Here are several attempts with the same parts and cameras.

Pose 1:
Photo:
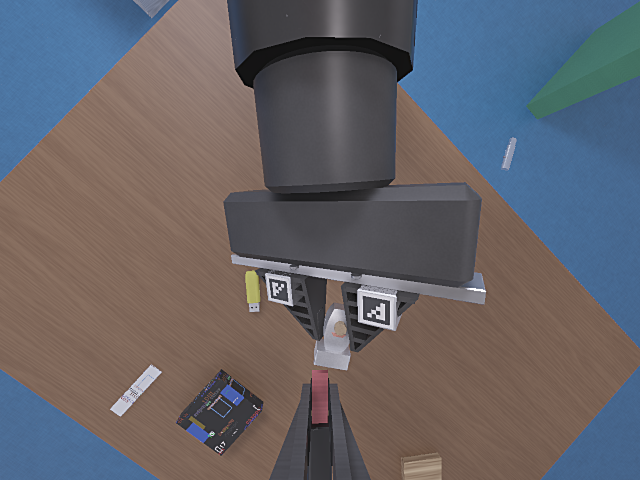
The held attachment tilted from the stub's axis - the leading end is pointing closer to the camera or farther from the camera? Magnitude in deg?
closer, 1°

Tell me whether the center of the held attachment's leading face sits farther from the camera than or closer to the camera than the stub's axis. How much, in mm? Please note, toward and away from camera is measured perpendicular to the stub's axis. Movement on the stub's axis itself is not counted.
closer, 2.5 mm

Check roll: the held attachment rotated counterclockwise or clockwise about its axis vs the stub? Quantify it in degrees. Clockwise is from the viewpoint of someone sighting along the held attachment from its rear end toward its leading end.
clockwise, 1°
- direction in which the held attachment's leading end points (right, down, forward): [-0.20, 0.97, 0.16]

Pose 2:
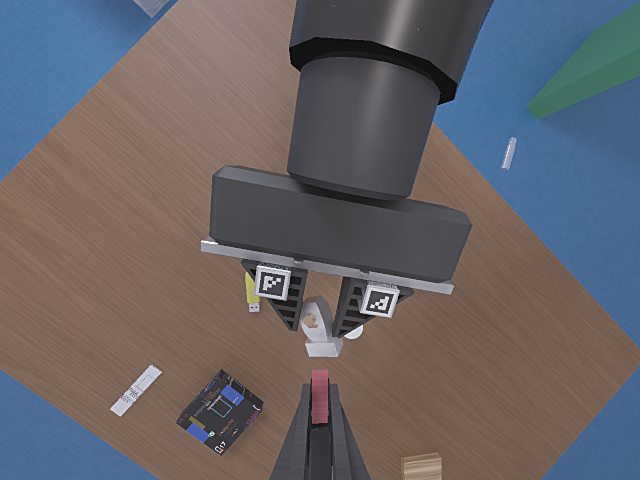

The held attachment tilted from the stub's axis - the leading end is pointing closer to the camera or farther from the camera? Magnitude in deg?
0°

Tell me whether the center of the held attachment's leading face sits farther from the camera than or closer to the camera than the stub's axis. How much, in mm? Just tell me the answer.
farther, 4.9 mm

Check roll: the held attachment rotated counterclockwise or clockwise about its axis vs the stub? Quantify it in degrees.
clockwise, 24°
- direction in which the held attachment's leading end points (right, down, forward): [0.27, 0.95, 0.15]

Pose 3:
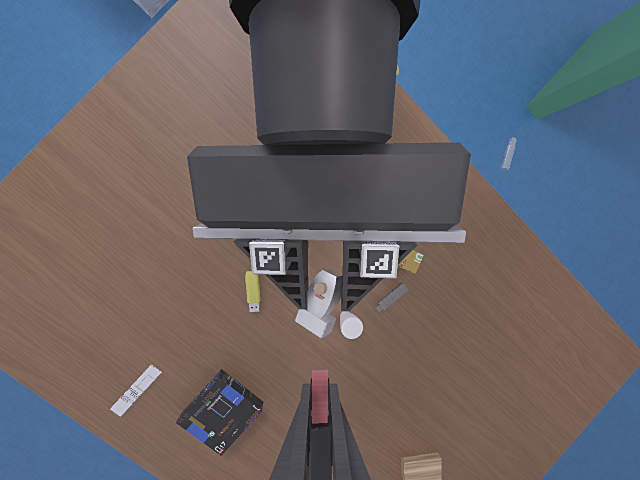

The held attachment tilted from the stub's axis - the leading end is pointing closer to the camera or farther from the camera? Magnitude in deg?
closer, 2°

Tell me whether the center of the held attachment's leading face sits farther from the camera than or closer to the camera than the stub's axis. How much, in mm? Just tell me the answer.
closer, 0.1 mm

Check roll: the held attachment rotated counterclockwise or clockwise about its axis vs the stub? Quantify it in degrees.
clockwise, 33°
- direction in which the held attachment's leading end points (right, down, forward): [-0.33, 0.94, 0.12]

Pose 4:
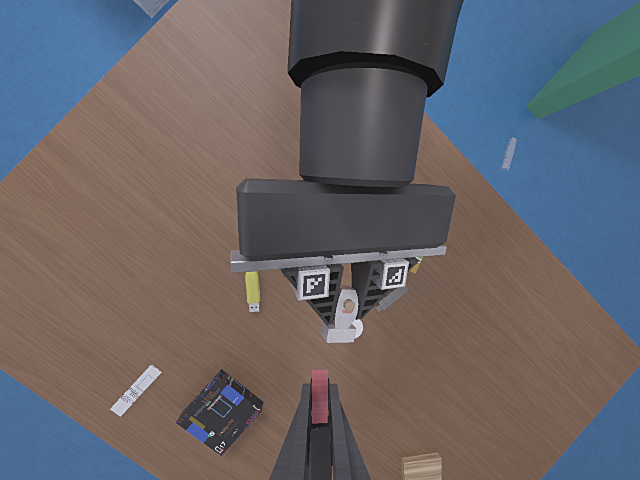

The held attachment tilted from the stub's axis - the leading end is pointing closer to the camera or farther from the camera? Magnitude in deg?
closer, 5°

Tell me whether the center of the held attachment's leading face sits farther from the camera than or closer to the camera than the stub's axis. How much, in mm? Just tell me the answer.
farther, 15.4 mm

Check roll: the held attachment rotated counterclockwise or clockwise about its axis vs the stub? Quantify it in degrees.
counterclockwise, 17°
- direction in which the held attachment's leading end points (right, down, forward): [-0.16, 0.98, 0.09]

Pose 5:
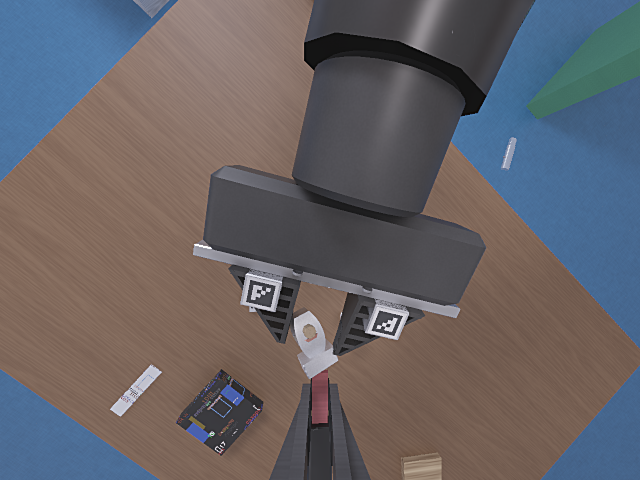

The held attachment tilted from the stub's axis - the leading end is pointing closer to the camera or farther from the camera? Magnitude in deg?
closer, 1°

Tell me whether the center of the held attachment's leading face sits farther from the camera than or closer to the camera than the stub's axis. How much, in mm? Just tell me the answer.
closer, 4.2 mm

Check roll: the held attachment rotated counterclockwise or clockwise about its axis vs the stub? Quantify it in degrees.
counterclockwise, 22°
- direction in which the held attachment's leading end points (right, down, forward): [0.35, 0.93, 0.15]

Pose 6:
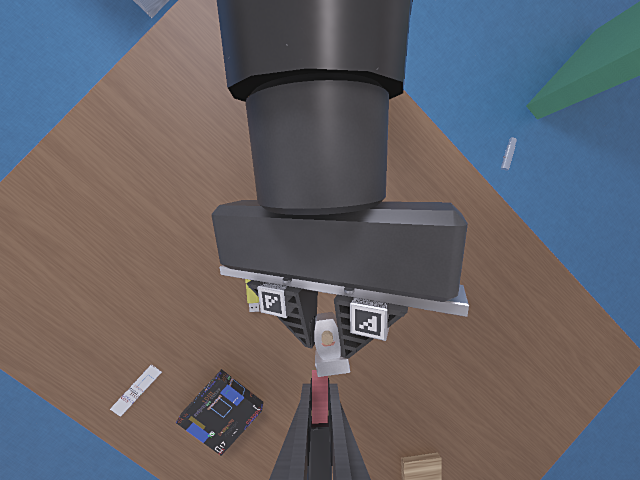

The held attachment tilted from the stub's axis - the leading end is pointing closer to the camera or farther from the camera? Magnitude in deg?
farther, 1°

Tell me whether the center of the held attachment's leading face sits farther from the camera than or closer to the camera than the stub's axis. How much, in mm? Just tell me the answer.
farther, 1.1 mm

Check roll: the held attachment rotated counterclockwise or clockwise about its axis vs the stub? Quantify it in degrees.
clockwise, 2°
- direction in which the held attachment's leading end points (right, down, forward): [0.16, 0.97, 0.18]

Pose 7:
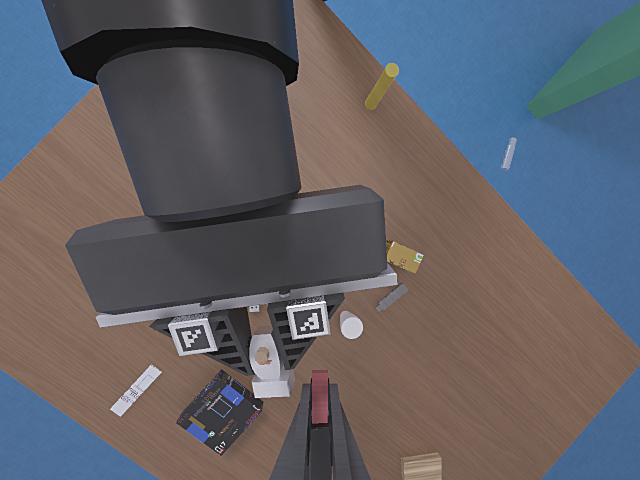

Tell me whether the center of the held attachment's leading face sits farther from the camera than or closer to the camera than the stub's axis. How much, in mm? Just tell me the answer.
closer, 13.6 mm

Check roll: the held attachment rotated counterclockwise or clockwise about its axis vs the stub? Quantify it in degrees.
clockwise, 7°
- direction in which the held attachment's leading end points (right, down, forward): [0.14, 0.98, 0.17]

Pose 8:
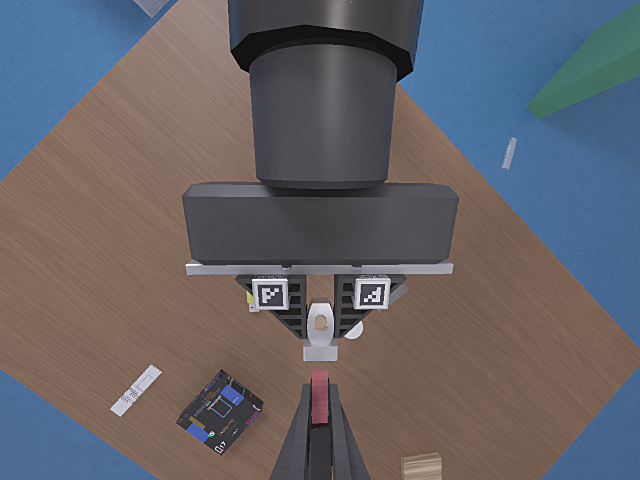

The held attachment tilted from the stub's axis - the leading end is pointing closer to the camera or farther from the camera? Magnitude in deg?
0°

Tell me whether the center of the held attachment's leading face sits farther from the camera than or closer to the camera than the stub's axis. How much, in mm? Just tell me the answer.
0.0 mm

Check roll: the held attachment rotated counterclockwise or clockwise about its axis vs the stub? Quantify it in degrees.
0°
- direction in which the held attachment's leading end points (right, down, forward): [0.00, 0.99, 0.17]
